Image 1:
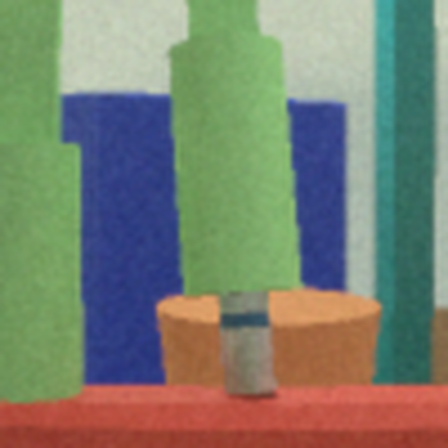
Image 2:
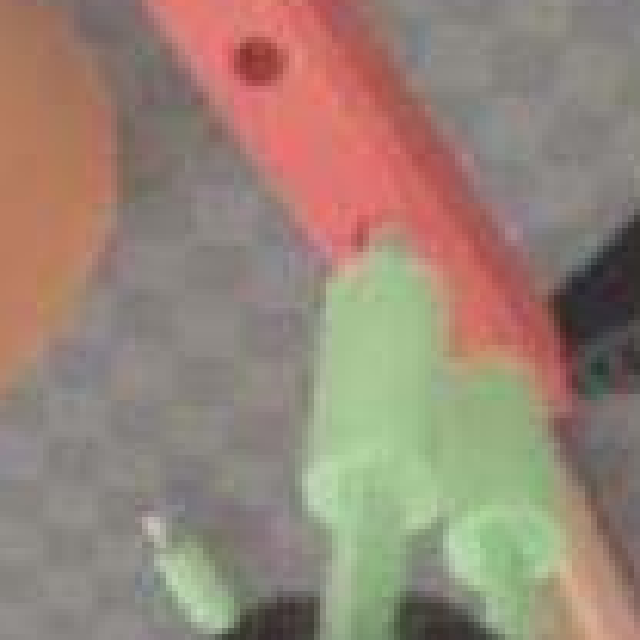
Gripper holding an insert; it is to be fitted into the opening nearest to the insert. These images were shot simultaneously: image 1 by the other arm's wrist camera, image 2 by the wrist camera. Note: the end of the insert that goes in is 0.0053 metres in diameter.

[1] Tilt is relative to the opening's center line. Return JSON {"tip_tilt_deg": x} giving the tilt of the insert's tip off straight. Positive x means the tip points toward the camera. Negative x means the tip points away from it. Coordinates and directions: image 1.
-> {"tip_tilt_deg": 7}
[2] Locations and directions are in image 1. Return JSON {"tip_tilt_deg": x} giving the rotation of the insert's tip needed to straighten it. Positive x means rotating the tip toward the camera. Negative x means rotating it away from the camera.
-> {"tip_tilt_deg": -7}
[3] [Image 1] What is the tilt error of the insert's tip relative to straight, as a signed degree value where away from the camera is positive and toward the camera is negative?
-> -7°
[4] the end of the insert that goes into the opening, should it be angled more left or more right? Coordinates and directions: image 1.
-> left
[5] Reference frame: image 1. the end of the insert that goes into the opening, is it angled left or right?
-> right
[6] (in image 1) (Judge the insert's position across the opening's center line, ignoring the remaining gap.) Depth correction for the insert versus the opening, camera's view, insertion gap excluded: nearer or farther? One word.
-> farther
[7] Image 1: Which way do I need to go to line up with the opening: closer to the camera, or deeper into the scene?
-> Deeper into the scene.
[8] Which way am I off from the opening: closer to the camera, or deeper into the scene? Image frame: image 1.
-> Closer to the camera.
